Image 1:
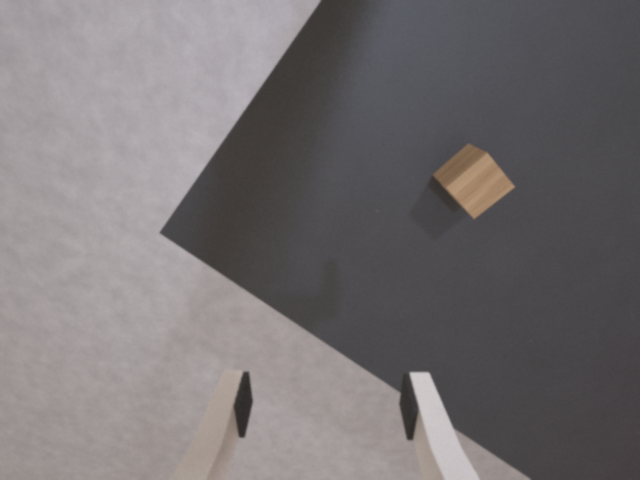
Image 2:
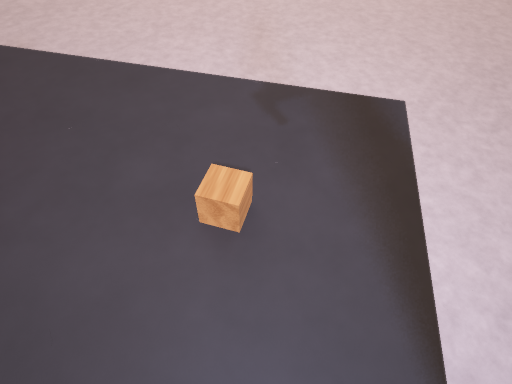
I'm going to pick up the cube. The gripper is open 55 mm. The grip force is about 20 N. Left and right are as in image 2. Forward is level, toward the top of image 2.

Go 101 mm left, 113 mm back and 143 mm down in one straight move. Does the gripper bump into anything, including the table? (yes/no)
no
